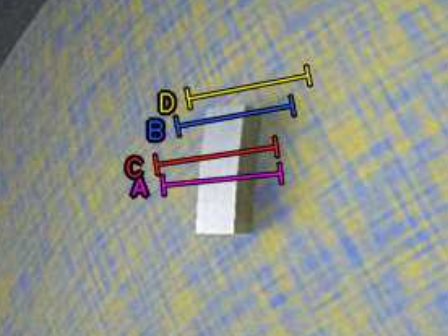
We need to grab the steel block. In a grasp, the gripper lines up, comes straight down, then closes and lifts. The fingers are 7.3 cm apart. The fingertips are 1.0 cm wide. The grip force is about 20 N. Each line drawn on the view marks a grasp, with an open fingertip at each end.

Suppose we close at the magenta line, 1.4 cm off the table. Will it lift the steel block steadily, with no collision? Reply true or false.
true
